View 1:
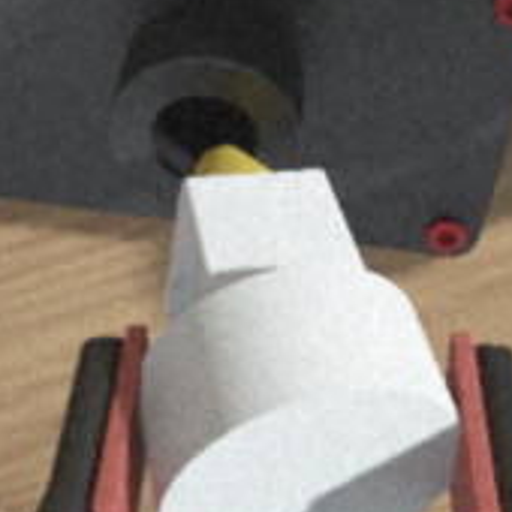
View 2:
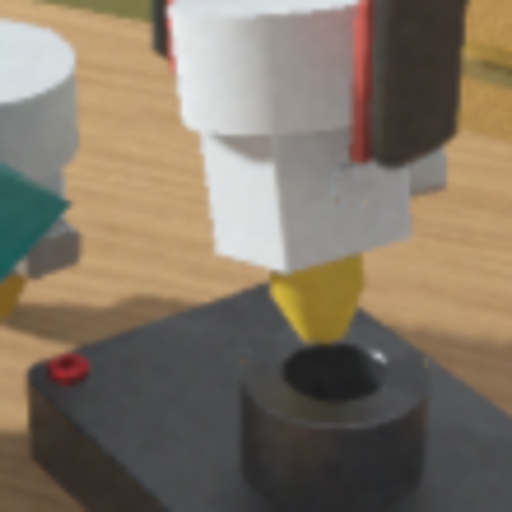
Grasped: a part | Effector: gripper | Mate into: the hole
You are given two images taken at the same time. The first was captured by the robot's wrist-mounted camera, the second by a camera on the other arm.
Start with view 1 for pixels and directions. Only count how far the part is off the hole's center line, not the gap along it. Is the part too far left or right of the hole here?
right
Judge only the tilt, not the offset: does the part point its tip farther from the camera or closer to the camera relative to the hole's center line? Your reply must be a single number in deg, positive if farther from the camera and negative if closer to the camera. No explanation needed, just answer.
-4
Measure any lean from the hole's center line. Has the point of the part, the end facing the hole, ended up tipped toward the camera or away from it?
Toward the camera
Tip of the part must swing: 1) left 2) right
2
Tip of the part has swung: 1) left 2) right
1
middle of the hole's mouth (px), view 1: (204, 141)
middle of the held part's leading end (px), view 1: (221, 163)
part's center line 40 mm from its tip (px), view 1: (303, 446)
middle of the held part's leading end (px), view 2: (323, 335)
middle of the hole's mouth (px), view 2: (335, 371)
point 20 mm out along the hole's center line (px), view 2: (339, 240)
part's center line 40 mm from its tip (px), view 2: (293, 32)
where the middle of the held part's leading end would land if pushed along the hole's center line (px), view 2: (322, 363)
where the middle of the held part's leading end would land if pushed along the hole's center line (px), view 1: (223, 142)
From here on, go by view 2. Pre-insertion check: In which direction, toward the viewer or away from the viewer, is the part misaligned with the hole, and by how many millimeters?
Away from the viewer, 1.9 mm
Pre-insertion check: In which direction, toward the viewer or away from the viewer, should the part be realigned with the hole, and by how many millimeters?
Toward the viewer, 1.9 mm
